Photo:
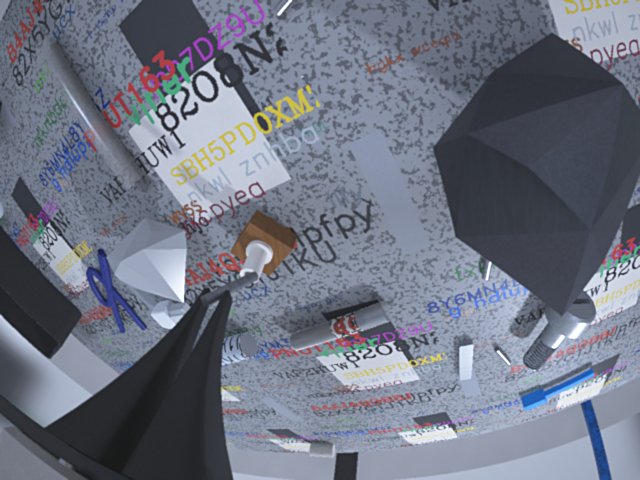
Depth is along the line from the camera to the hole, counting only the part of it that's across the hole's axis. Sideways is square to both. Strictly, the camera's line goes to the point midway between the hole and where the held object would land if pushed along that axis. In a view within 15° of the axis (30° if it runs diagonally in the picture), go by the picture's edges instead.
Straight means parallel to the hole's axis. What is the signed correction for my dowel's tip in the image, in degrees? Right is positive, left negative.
-27.8°
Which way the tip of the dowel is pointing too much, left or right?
It points too much to the right.
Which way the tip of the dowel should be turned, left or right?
It should be turned to the left.
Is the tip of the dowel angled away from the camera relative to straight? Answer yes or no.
yes
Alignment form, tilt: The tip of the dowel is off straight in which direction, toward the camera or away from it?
The tip is off straight by 10.3° away from the camera.
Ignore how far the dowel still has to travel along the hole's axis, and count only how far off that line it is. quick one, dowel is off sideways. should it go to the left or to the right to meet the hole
to the left
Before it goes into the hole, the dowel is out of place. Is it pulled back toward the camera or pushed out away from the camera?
Pulled back
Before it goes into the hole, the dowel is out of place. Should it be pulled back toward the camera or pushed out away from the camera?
Pushed out
